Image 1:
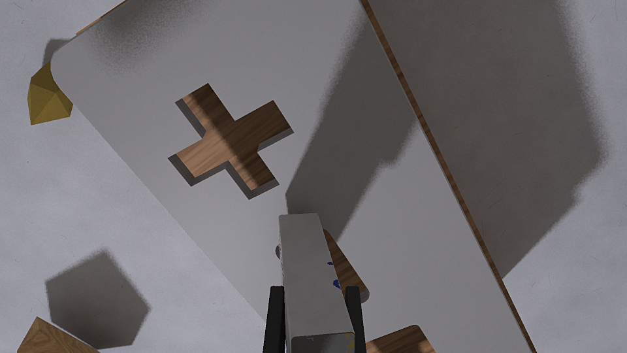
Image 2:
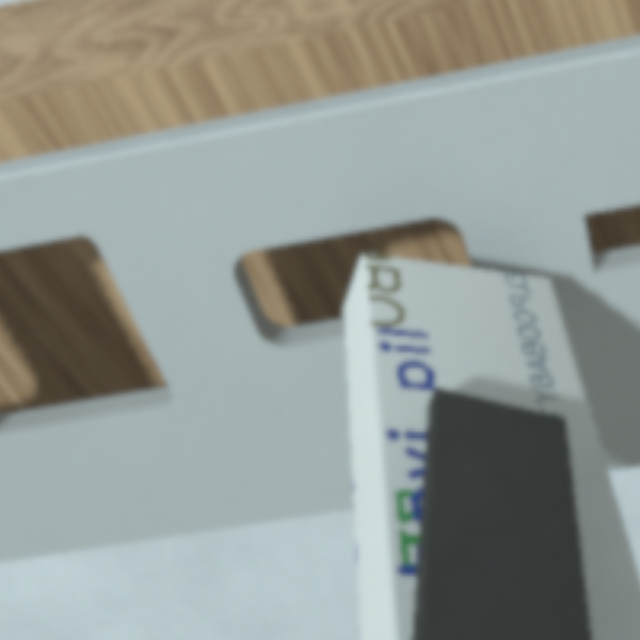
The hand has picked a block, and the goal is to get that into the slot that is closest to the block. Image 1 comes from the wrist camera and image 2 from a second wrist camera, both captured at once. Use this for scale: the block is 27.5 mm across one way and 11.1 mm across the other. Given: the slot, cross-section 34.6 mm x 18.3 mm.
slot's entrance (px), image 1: (323, 273)
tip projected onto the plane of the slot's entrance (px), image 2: (450, 266)
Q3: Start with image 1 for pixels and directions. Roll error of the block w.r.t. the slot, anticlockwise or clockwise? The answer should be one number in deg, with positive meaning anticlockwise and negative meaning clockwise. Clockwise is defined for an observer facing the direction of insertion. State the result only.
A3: -30
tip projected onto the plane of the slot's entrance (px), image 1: (300, 243)
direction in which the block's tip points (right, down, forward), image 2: [-0.15, -0.63, 0.76]
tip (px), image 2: (448, 294)
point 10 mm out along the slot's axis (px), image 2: (348, 327)
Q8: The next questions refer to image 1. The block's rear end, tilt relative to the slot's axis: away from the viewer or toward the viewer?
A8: toward
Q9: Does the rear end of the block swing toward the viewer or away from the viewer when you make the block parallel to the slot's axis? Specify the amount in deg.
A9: away, 11 degrees
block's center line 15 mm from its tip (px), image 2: (463, 378)
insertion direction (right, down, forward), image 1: [0.00, -0.50, 0.87]
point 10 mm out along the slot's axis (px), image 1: (324, 297)
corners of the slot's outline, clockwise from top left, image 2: (224, 255), (457, 212), (484, 314), (265, 351)
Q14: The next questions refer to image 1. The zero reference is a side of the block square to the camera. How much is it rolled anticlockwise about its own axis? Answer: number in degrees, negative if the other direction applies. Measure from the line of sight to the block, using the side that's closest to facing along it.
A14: -8
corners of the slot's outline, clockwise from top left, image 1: (269, 247), (322, 223), (374, 298), (325, 318)
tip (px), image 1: (299, 257)
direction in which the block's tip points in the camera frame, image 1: [-0.12, -0.31, 0.94]
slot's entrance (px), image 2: (357, 285)
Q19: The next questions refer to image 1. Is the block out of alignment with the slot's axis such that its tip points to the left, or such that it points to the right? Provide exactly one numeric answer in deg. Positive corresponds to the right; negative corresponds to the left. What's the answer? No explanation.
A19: -7
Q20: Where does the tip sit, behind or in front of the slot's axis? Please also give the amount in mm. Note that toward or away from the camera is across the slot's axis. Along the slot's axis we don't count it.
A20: in front, 12.1 mm
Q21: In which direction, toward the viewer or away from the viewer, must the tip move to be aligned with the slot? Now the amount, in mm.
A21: away, 12.1 mm
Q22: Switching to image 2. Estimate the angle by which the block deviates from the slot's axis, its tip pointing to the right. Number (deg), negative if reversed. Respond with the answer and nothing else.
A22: -10
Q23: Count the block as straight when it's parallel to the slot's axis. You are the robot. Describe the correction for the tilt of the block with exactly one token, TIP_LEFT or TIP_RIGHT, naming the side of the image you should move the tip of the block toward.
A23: TIP_RIGHT
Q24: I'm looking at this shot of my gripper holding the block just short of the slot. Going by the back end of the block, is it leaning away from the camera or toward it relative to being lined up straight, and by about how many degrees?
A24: Away from the camera, 9°
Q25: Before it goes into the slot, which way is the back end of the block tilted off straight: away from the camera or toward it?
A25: The back end is tilted 9° away from the camera.
